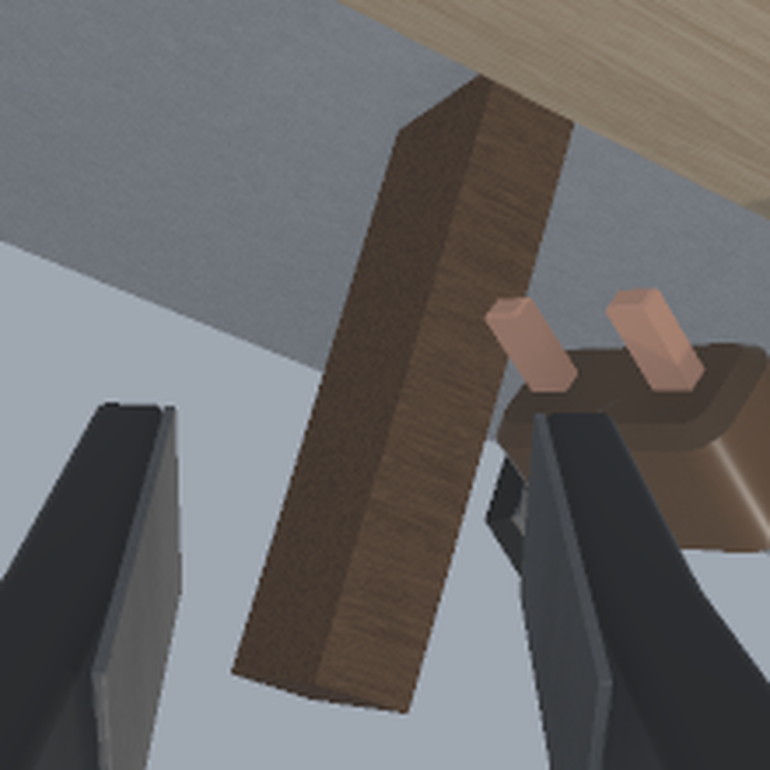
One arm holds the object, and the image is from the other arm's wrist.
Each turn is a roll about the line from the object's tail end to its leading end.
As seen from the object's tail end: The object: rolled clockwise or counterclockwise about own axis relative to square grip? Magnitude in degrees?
counterclockwise, 18.8°

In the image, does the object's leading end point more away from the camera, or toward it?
toward

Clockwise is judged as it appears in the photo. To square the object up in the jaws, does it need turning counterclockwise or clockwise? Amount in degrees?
counterclockwise, 18.8°

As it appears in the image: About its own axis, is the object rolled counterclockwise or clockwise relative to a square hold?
clockwise
